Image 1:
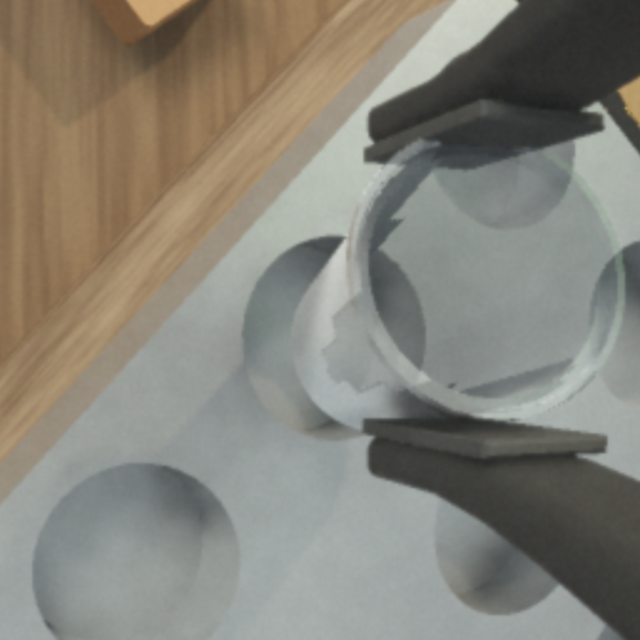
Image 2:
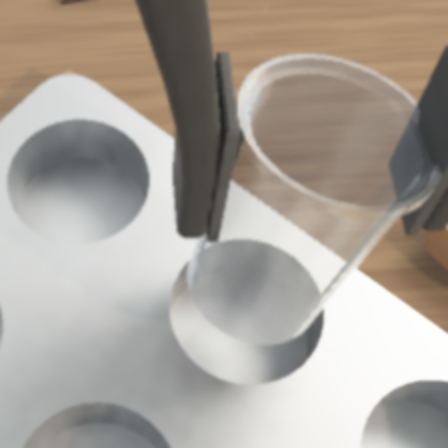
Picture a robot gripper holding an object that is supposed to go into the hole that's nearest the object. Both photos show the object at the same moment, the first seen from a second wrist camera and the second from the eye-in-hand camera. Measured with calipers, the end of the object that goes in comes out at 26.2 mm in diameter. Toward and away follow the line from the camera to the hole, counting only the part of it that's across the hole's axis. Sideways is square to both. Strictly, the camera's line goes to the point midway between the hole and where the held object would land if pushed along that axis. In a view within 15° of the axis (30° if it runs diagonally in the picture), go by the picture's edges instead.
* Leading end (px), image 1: [376, 343]
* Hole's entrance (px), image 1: [337, 338]
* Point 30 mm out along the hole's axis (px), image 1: [435, 338]
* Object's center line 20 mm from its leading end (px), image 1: [421, 315]
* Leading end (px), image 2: [251, 286]
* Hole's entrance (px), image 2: [246, 308]
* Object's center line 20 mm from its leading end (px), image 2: [286, 224]
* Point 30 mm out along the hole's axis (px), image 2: [270, 249]
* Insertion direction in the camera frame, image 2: [0.01, 0.43, 0.90]
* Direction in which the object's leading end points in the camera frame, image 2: [-0.18, 0.60, 0.78]
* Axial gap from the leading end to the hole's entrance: 13.1 mm
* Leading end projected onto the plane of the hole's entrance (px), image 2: [243, 309]
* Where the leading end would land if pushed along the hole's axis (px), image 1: [338, 343]
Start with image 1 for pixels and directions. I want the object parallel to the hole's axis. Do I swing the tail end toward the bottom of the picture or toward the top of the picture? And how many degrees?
11° down
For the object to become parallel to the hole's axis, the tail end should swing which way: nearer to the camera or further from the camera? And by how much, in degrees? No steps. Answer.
11° further
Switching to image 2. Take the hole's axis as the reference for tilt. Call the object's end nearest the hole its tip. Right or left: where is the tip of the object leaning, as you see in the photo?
left
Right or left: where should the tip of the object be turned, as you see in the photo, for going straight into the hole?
right
